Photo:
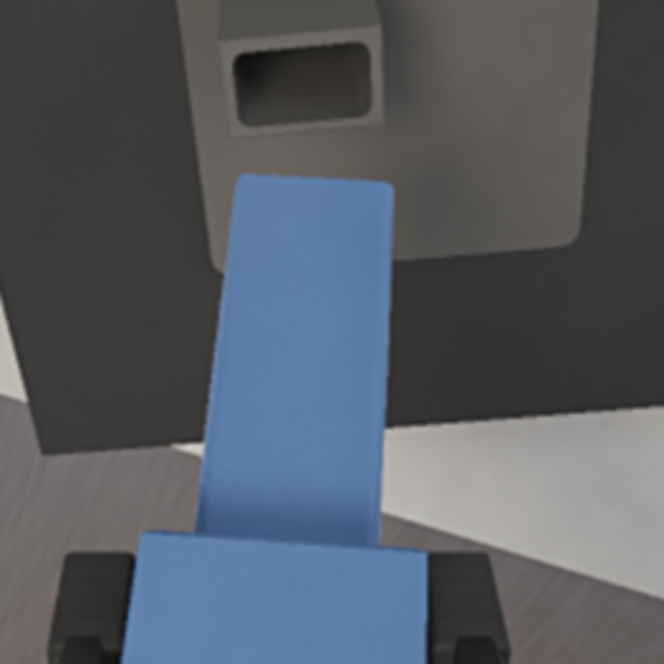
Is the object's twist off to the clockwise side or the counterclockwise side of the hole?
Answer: clockwise
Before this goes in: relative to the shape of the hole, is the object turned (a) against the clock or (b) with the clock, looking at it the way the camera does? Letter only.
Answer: b
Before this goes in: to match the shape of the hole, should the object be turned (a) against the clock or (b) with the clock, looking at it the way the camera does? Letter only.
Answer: a
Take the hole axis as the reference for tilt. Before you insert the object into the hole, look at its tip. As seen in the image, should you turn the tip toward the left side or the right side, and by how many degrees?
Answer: The left side, 7 degrees
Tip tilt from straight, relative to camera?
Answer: 19° toward the camera.
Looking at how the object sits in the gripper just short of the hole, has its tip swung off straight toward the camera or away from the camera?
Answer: Its tip has swung 19° toward the camera.
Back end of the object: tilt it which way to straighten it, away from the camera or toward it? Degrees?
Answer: Toward the camera, 19°
